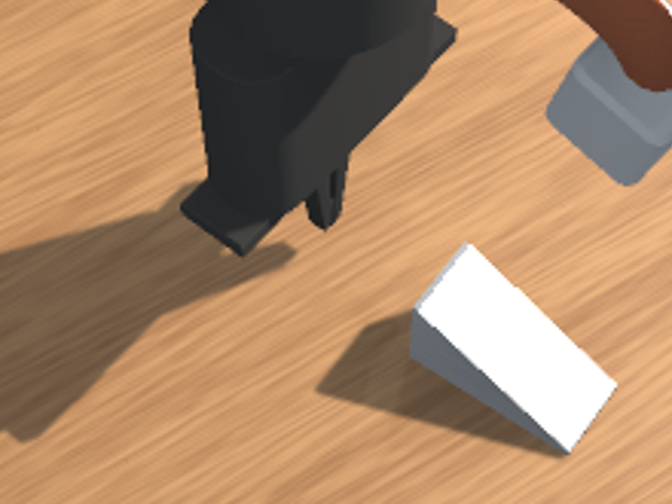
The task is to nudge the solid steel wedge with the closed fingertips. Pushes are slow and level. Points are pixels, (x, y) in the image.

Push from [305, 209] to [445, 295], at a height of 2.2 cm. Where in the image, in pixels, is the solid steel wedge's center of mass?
[493, 343]

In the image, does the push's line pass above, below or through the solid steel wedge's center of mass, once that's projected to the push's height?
Through it

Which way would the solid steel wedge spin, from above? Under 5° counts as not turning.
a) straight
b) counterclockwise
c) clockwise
a
